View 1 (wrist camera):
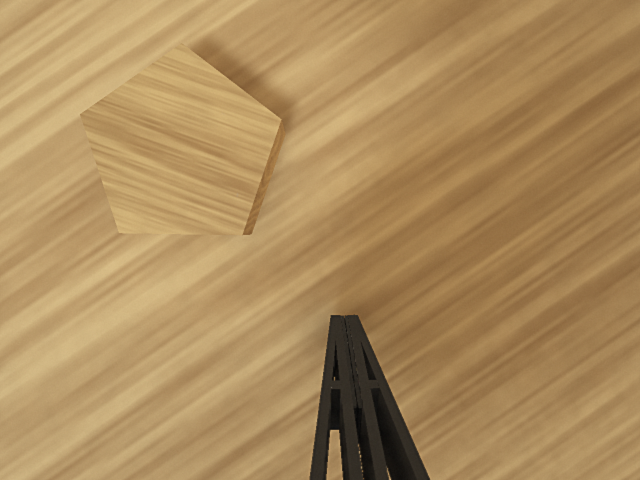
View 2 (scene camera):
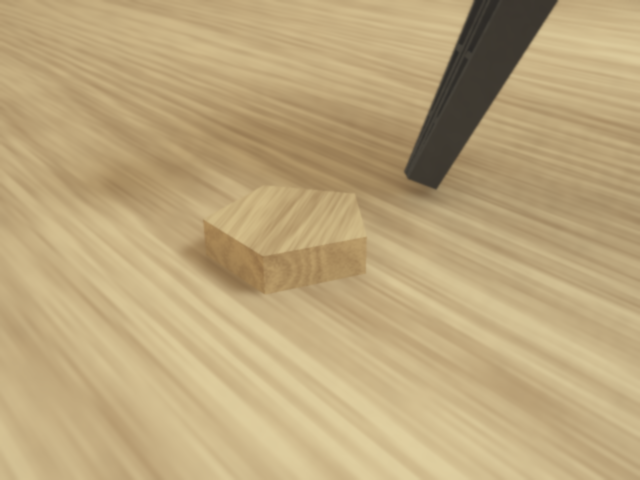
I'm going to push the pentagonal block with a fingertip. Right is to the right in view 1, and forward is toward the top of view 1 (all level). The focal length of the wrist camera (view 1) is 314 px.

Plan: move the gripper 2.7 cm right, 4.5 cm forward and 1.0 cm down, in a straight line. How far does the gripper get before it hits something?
About 1.6 cm

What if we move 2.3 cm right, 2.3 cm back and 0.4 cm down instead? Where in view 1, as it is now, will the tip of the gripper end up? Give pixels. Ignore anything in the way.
(405, 389)

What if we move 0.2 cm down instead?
(343, 330)

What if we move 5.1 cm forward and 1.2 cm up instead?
(347, 174)
